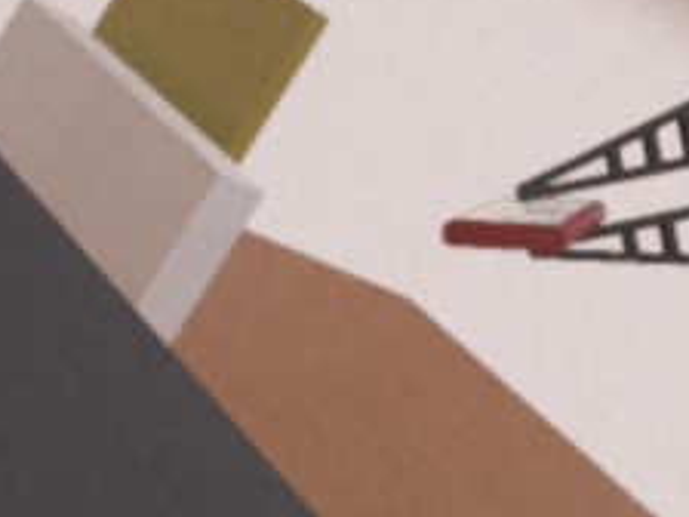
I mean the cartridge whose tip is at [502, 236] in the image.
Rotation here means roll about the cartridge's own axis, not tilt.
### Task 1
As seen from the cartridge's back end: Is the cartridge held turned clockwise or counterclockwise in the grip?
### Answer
counterclockwise
